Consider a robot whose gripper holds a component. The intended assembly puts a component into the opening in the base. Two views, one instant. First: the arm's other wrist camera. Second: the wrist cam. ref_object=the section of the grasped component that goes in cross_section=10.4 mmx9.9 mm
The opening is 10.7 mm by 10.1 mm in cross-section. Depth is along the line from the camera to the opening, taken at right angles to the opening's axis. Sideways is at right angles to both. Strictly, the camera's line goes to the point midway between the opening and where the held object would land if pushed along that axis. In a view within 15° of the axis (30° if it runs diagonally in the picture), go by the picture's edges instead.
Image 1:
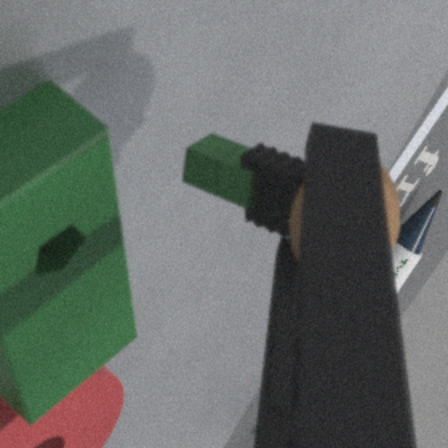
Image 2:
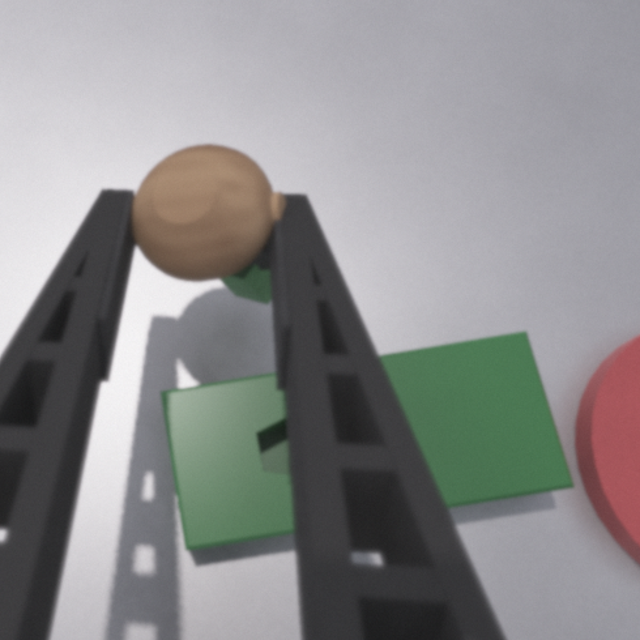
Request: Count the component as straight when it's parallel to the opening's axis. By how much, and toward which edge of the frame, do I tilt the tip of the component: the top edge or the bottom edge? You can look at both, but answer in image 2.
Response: 2.4° toward the top edge
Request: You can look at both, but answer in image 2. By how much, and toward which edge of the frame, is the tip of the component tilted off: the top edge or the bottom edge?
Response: 2.4° toward the bottom edge
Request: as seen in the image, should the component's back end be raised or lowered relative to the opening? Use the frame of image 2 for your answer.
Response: it should be lowered.
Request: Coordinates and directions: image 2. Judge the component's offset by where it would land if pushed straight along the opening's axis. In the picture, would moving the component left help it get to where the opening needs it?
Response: No
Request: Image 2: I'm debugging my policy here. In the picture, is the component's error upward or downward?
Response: Upward
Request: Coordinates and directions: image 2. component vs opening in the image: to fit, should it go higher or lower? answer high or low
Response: low
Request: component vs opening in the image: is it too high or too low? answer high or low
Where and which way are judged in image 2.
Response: high
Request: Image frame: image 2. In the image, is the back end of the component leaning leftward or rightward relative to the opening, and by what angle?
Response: Leftward, 18.3°
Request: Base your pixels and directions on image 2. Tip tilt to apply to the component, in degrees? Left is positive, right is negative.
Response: +18.3°
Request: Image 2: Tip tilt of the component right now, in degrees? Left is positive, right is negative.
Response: -18.3°
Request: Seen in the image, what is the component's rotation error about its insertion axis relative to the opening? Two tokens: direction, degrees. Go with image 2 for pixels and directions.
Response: clockwise 12.1
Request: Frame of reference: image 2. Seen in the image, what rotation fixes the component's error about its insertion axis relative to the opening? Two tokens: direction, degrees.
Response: anticlockwise 12.1
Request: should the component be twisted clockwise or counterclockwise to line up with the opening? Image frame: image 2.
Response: counterclockwise
